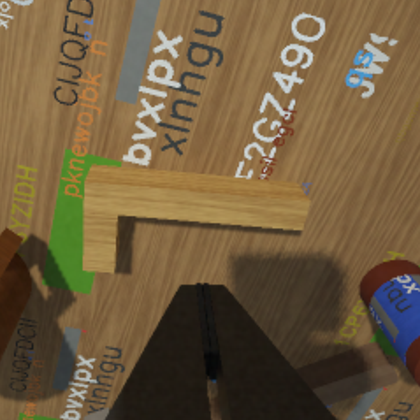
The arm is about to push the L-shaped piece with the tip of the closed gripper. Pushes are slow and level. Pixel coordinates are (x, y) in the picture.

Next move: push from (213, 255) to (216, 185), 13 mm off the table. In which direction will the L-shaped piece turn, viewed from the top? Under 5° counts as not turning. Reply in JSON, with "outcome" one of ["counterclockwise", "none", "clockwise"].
{"outcome": "counterclockwise"}
